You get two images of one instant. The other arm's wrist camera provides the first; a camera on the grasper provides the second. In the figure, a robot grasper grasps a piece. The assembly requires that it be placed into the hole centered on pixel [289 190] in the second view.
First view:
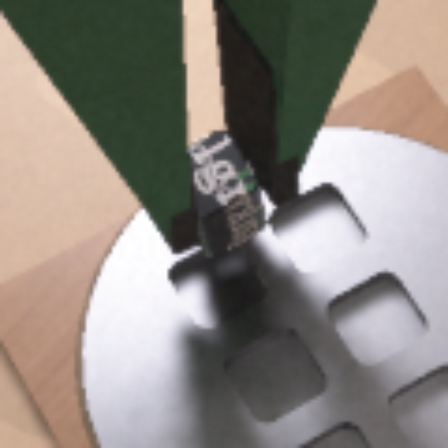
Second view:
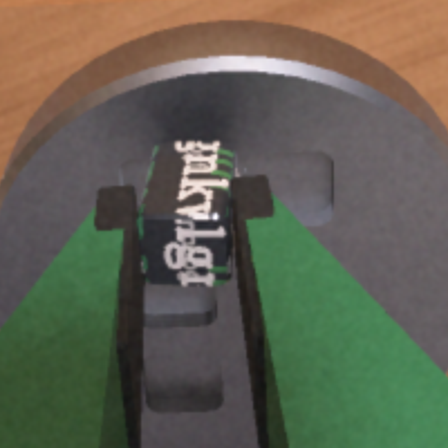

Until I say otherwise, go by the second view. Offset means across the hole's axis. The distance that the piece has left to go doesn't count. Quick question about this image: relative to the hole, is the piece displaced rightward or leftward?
It's displaced leftward.
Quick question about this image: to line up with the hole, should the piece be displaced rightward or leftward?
It should be displaced rightward.
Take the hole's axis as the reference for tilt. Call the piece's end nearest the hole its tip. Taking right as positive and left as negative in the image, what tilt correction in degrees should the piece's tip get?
-4.2°
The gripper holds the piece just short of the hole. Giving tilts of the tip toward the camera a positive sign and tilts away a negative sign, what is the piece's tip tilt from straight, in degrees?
+4.1°
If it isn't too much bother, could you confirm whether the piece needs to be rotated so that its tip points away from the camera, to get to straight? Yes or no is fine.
Yes
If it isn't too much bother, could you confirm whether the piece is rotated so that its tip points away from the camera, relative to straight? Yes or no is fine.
No
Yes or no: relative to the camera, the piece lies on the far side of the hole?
No
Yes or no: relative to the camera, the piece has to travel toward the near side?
No
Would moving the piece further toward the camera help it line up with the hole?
No
